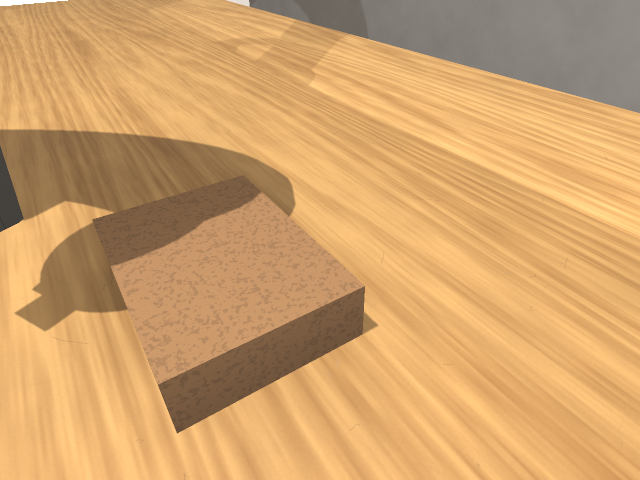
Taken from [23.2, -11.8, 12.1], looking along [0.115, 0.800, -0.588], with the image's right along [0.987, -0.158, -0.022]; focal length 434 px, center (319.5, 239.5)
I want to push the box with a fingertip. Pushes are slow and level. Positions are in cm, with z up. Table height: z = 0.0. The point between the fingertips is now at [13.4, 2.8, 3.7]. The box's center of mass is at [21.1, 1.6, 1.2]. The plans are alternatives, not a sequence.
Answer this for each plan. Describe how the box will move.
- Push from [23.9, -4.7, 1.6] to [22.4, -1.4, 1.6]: It slides along with almost no turn.
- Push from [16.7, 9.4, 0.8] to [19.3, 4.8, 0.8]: It slides along with almost no turn.
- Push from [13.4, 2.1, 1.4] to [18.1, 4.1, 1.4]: It slides, and turns clockwise by about 20° (seen from above).
